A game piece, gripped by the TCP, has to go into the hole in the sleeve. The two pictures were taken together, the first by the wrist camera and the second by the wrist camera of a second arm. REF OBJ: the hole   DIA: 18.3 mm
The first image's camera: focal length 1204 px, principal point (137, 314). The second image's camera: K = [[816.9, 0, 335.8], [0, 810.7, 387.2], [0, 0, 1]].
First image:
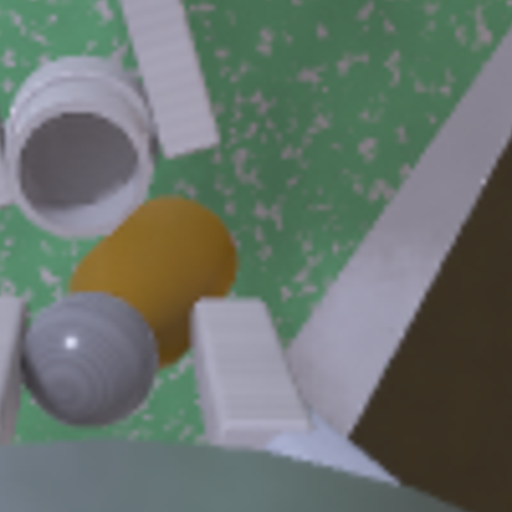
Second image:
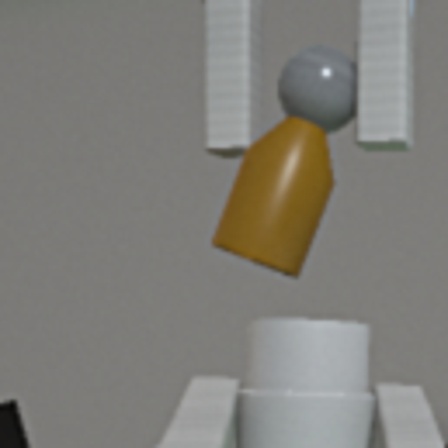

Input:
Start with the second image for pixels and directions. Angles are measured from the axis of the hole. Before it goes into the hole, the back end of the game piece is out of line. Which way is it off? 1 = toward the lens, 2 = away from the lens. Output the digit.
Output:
1
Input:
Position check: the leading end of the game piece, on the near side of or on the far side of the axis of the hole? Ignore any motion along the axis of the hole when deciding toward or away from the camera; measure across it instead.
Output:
far side
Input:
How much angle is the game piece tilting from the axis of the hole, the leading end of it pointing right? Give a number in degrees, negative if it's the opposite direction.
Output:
-19
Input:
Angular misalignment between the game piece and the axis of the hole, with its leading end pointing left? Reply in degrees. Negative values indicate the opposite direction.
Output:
19
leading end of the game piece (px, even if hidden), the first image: (177, 256)
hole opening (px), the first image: (79, 171)
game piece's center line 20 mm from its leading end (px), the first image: (131, 310)
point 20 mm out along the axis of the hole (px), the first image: (75, 217)
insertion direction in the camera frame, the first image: [-0.02, -0.41, 0.91]
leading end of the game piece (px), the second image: (254, 262)
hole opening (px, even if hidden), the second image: (309, 324)
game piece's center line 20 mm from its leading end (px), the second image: (291, 164)
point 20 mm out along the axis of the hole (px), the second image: (313, 212)
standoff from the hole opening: 12.4 mm
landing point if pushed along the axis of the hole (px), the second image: (252, 326)
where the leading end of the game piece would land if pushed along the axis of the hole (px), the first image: (173, 225)
